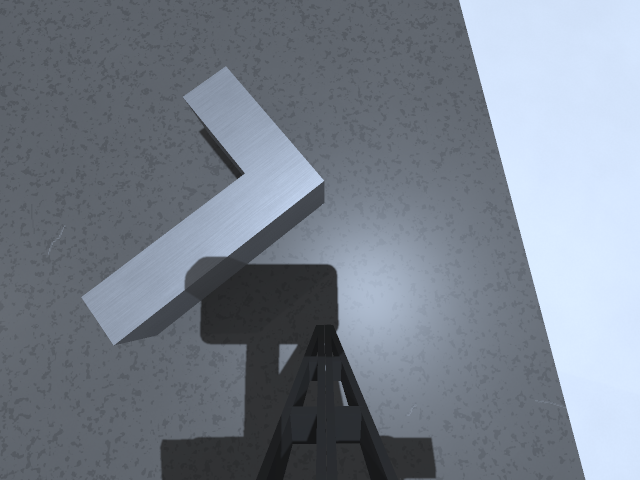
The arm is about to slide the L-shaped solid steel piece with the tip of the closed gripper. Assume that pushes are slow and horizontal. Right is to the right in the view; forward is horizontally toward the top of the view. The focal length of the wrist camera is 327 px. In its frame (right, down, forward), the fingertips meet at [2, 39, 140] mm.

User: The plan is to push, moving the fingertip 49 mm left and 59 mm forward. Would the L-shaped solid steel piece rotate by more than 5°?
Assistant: No.
